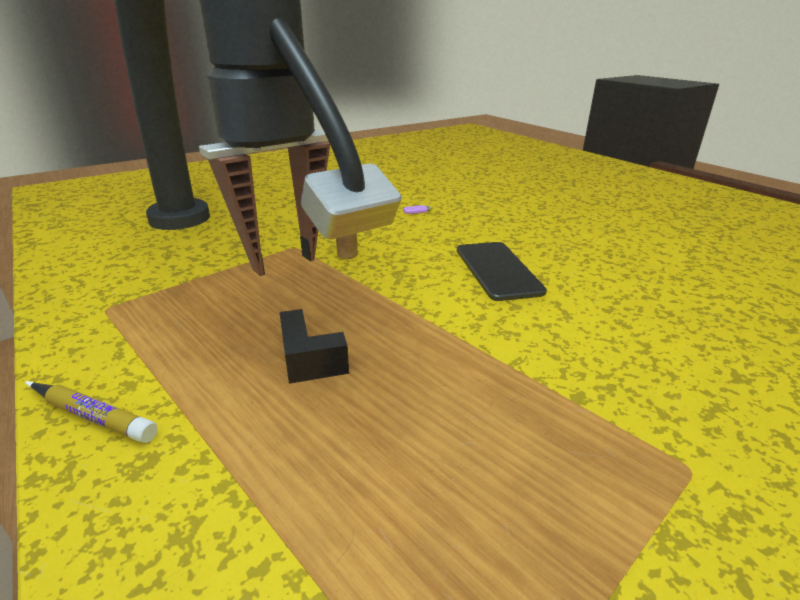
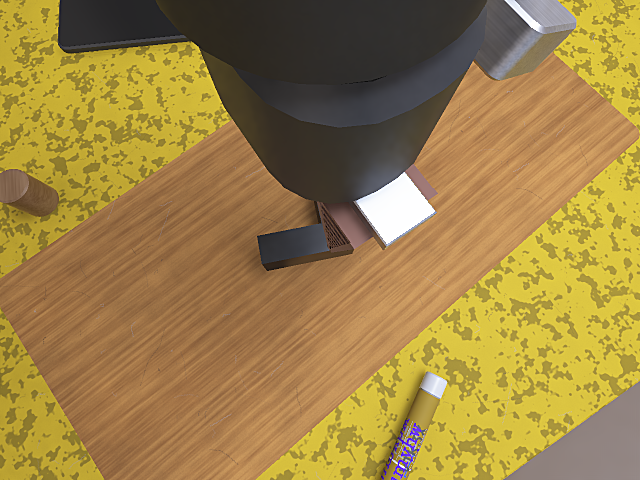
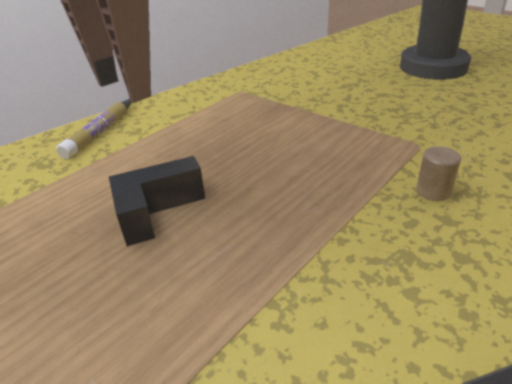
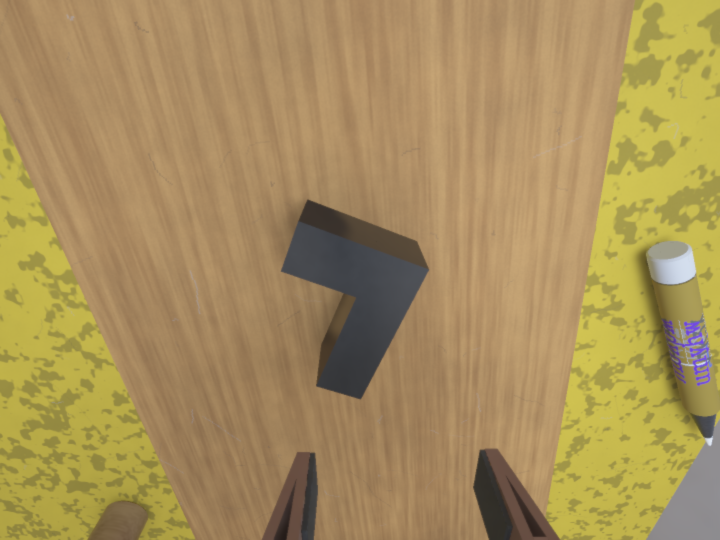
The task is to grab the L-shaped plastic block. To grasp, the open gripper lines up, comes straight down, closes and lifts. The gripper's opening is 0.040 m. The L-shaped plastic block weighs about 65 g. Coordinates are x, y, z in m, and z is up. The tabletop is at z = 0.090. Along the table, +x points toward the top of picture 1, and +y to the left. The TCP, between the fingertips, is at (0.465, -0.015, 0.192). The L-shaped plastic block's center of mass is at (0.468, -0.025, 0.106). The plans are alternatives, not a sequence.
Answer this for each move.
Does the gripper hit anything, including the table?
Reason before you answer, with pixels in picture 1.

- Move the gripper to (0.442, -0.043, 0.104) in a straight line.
Path of the gripper's tip: (284, 265) to (321, 366)
Height above the table: 0.102 m to 0.014 m
After 0.077 m, a finger hits the L-shaped plastic block at (290, 352).
Answer: Yes.

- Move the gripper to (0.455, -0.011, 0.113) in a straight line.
Path of the gripper's tip: (284, 265) to (287, 349)
Height above the table: 0.102 m to 0.023 m
After 0.071 m, a finger hits the L-shaped plastic block at (304, 329).
Answer: Yes.

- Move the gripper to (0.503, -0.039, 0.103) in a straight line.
Path of the gripper's tip: (284, 265) to (326, 329)
Height above the table: 0.102 m to 0.013 m
After 0.079 m, a finger hits the L-shaped plastic block at (303, 327).
Answer: Yes.
